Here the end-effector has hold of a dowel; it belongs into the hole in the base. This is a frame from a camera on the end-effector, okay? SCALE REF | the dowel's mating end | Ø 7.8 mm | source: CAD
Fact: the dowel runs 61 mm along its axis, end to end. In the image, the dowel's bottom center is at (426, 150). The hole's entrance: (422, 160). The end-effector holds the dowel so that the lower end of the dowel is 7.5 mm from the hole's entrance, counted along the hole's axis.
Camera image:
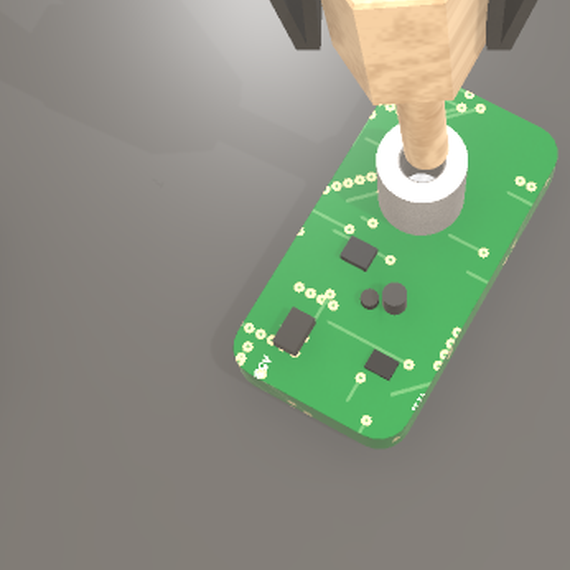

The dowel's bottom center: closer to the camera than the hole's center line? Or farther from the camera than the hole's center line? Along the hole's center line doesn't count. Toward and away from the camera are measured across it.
Closer

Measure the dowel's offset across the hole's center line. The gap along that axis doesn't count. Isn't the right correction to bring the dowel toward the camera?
No

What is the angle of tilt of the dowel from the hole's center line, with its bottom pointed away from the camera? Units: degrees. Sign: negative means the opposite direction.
1

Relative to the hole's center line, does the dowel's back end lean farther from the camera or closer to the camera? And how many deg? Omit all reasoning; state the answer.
Closer, 1°

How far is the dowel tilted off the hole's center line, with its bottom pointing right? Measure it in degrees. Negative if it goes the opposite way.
4

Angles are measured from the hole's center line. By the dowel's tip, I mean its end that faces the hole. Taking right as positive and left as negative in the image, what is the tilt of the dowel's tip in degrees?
4°

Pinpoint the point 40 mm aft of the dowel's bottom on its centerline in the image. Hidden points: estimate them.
(409, 25)

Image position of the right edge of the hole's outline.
(444, 161)

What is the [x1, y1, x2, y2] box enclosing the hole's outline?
[400, 140, 444, 180]

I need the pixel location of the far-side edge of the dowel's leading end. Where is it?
(427, 134)

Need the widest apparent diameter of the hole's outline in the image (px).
45 px

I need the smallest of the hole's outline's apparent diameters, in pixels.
41 px

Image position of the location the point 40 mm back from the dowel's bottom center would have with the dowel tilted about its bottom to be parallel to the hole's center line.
(431, 20)

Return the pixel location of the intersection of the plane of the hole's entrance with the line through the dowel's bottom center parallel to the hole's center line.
(426, 170)
